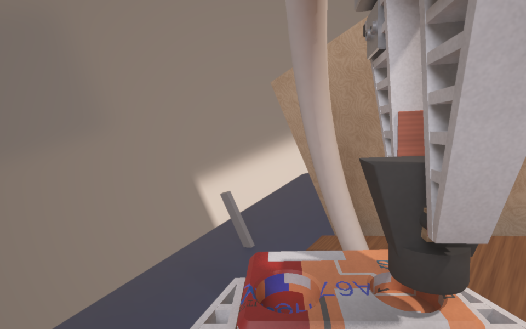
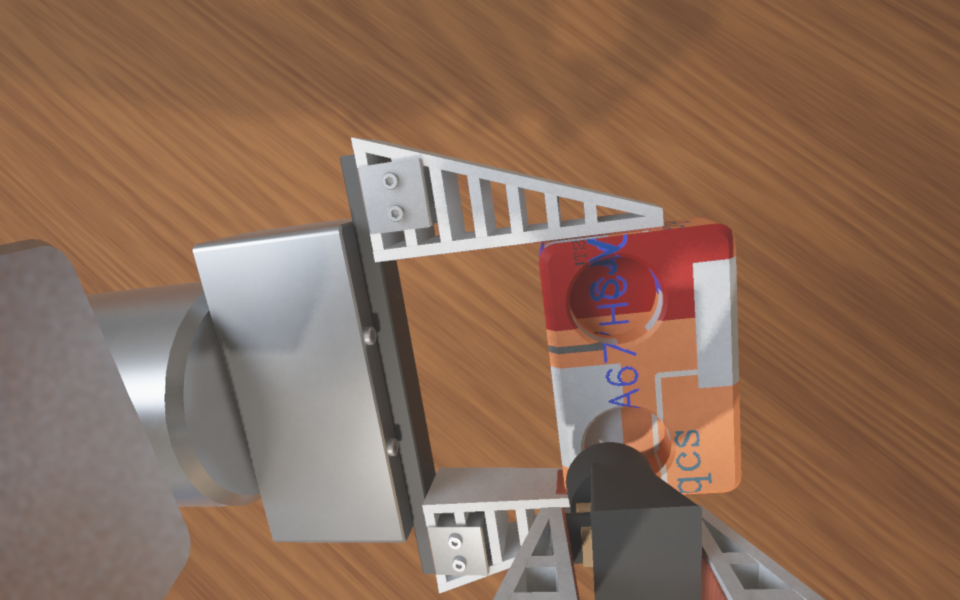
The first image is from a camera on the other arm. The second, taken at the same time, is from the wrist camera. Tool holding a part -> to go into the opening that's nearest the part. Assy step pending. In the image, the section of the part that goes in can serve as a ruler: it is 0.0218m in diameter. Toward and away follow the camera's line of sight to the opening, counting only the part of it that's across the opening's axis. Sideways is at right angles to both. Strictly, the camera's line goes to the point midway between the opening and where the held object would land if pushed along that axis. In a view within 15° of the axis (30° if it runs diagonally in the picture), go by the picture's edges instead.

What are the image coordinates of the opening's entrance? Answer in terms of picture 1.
(404, 287)

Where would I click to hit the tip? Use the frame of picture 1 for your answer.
(426, 276)

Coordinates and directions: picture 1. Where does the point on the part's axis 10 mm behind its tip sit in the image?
(426, 245)

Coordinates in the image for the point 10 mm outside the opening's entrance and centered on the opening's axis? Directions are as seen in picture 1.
(406, 260)

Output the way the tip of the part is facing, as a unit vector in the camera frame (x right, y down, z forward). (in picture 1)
[0.05, 0.99, 0.12]

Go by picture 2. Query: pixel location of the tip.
(608, 479)

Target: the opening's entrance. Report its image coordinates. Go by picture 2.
(628, 447)

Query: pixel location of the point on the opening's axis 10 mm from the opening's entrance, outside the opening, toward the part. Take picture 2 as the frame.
(634, 469)

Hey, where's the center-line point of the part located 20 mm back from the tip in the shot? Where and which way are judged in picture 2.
(626, 533)

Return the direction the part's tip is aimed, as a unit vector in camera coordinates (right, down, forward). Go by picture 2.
[0.05, -0.24, 0.97]

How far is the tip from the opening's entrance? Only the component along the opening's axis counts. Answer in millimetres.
8.4 mm

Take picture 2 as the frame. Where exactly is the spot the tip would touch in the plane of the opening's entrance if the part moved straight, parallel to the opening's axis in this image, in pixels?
(604, 460)

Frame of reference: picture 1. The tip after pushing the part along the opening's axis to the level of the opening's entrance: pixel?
(424, 299)

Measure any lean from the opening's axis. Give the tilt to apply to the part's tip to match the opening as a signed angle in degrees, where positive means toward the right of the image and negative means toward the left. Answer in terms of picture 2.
+4.1°

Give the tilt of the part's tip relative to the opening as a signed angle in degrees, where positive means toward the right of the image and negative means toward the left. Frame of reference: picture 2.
-4.1°

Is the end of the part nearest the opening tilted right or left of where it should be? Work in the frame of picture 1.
right

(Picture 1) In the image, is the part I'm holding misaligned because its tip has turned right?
Yes
